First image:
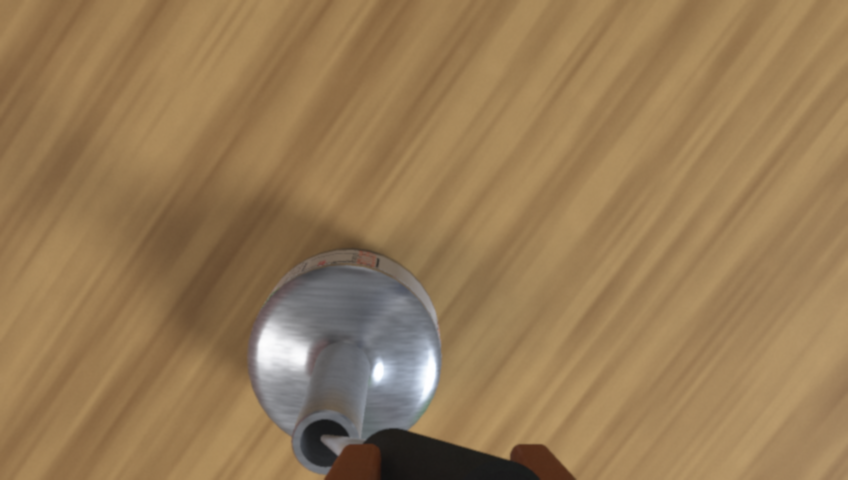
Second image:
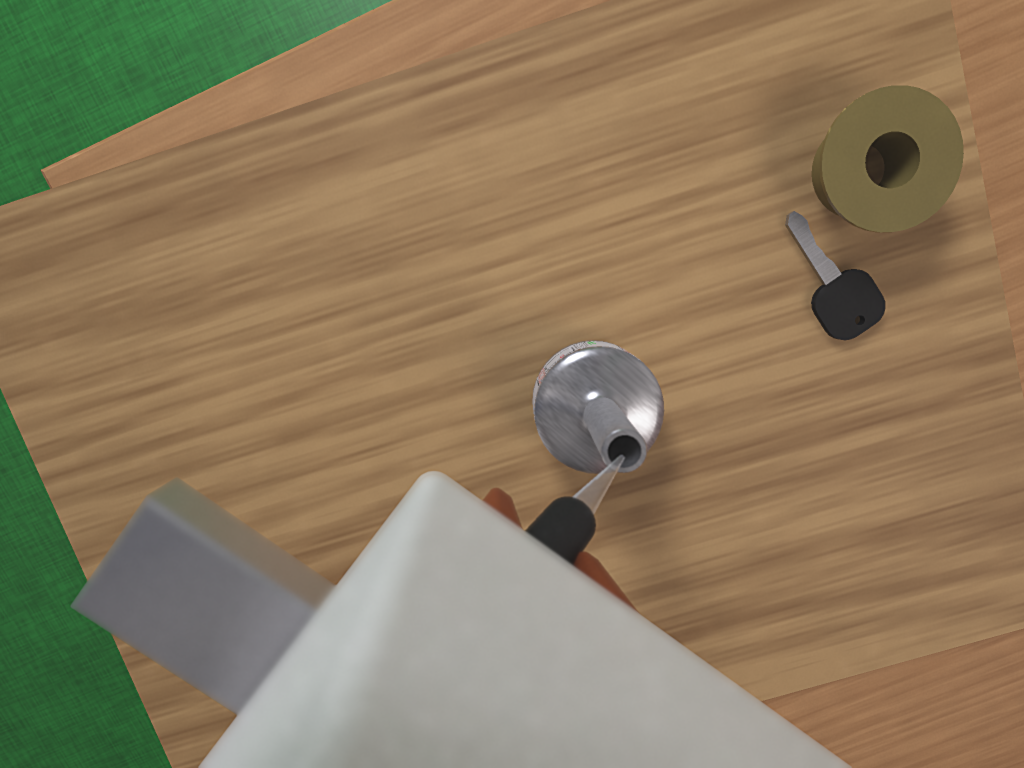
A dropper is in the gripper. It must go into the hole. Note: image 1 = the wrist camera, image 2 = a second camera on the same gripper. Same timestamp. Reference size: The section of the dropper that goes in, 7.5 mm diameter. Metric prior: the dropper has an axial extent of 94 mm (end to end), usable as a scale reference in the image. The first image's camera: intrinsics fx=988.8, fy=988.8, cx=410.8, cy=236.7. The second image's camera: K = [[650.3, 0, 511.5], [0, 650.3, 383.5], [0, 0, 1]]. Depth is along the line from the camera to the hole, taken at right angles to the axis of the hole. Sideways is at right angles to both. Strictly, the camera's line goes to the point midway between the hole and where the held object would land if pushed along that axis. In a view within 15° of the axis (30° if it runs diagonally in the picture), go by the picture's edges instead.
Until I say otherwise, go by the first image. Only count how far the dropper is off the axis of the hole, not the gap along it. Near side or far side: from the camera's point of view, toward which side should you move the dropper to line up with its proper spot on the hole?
Far side
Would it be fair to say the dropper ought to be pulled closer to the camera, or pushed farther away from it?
pushed
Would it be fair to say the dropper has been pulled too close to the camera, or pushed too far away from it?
pulled
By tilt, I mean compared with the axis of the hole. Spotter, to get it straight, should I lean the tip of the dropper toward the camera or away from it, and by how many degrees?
Toward the camera, 19°
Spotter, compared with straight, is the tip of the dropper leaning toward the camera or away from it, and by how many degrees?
Away from the camera, 19°
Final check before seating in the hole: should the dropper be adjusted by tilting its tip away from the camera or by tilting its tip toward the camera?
It should be adjusted by tilting its tip 19° toward the camera.
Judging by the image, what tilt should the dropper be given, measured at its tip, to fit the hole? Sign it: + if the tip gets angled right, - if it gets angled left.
13°
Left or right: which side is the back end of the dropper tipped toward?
Right
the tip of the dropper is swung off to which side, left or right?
left
